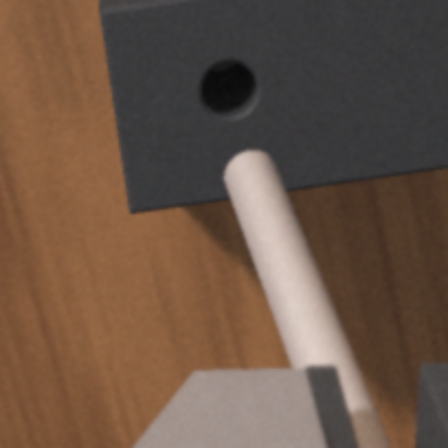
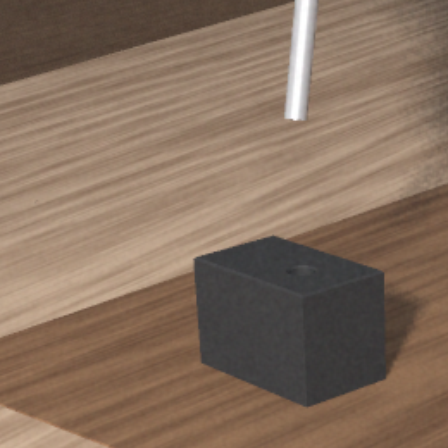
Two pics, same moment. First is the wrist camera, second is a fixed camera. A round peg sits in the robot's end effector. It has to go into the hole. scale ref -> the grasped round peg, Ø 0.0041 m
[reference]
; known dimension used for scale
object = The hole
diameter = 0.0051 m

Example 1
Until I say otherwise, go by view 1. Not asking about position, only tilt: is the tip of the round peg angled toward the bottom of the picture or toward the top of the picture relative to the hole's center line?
up
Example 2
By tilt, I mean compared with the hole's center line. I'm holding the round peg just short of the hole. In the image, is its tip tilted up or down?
Up
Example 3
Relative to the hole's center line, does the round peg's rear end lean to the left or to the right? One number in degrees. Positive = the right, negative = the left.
8
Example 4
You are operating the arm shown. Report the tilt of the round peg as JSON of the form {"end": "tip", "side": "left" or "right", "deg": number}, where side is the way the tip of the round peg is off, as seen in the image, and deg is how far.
{"end": "tip", "side": "left", "deg": 8}
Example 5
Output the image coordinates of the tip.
(250, 173)
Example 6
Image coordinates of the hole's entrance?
(229, 90)
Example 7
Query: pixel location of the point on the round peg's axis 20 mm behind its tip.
(308, 324)
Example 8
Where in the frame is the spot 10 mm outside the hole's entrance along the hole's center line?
(236, 117)
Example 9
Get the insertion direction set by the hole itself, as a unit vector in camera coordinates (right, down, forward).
[0.03, -0.41, 0.91]
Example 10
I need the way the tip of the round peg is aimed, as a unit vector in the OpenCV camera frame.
[-0.11, -0.62, 0.78]
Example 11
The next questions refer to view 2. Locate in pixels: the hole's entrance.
(301, 270)
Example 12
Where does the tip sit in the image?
(295, 119)
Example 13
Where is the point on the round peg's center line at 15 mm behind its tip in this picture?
(304, 30)
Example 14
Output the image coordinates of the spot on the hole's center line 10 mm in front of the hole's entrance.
(299, 216)
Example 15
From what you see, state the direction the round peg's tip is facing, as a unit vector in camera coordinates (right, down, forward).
[-0.11, 0.96, 0.26]
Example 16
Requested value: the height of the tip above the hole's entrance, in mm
27.3 mm
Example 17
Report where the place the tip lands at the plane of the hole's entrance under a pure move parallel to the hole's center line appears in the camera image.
(301, 270)
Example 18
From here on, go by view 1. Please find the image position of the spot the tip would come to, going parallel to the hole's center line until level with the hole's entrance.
(228, 90)
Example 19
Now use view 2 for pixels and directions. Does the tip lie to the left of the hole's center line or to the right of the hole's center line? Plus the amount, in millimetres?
0.0 mm
